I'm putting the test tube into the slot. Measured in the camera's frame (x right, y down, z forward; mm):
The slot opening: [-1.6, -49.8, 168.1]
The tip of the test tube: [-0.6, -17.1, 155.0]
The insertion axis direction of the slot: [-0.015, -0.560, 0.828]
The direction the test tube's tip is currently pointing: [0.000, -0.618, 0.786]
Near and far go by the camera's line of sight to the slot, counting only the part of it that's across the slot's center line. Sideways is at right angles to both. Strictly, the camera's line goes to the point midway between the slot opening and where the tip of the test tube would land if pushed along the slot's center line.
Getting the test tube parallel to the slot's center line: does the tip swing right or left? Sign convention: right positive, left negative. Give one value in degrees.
-1
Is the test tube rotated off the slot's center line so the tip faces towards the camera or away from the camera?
Towards
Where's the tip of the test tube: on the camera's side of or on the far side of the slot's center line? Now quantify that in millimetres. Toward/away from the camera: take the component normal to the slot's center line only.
20 mm to the far side
